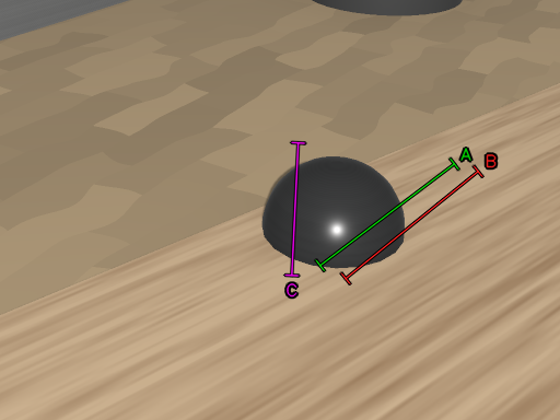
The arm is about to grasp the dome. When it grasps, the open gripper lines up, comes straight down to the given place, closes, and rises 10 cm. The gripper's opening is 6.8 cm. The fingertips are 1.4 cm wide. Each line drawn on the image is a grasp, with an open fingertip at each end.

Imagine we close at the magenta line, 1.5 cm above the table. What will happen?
It slips out of the fingers as they lift.
